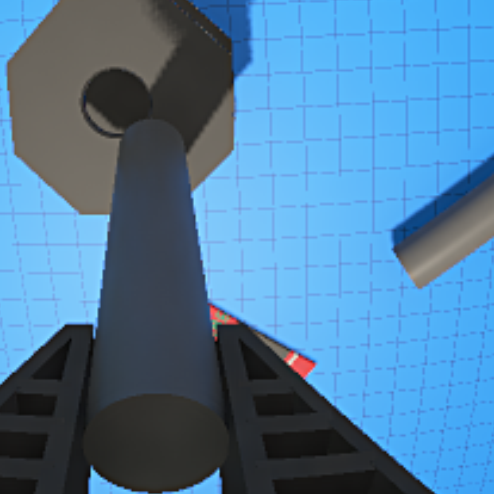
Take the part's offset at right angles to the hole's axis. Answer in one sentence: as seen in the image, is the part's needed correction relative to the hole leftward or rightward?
Its needed correction is leftward.

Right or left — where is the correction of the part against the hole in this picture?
Left

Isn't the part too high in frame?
No

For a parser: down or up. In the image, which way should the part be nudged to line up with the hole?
up

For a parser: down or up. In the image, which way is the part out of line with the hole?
down

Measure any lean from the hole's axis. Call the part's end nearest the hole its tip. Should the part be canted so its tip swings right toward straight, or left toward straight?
Right

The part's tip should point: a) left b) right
b

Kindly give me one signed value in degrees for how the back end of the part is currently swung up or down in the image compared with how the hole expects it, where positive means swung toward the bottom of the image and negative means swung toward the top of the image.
+4°

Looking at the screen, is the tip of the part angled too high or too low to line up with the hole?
Too high

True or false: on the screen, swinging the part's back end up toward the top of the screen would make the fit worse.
False
